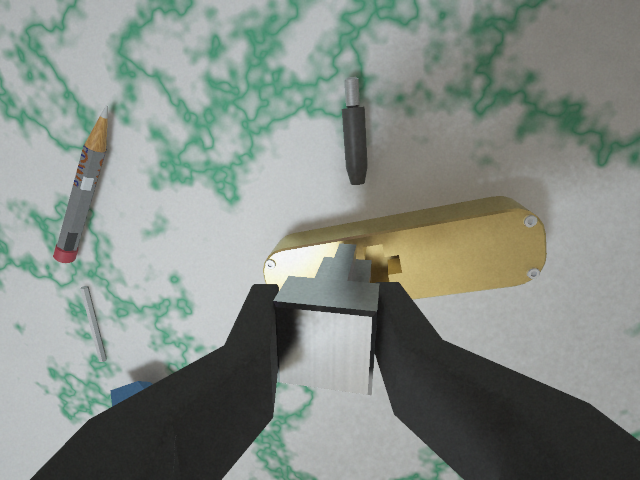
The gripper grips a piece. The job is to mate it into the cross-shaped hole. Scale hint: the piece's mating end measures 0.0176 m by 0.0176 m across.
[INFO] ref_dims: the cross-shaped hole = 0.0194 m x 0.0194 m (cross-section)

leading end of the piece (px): (347, 266)
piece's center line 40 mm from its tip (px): (329, 329)
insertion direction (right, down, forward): [0.16, -0.35, 0.92]
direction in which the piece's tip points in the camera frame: [0.19, -0.36, 0.92]

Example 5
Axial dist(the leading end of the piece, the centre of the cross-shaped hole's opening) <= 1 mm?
no
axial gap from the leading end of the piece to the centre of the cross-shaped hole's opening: 14.4 mm
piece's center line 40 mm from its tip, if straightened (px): (334, 328)
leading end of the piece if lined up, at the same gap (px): (376, 283)
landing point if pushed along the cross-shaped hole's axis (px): (350, 251)

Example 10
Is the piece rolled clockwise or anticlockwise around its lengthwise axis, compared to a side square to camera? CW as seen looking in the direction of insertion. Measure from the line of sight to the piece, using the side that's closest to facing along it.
anticlockwise

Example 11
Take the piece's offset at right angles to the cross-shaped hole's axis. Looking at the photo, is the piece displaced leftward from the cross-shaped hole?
Yes

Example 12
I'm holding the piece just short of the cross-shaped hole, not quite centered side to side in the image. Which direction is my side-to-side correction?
Rightward.

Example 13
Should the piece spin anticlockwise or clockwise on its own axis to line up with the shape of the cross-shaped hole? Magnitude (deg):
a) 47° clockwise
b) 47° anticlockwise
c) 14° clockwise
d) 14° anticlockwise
d

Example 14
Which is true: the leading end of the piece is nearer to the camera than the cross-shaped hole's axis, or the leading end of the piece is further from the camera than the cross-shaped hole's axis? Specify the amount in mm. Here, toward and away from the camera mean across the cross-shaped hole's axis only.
nearer, 5.8 mm

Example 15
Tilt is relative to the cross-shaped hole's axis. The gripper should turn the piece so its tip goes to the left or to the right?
So the tip goes to the left.

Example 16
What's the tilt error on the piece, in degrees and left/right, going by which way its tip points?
2° right
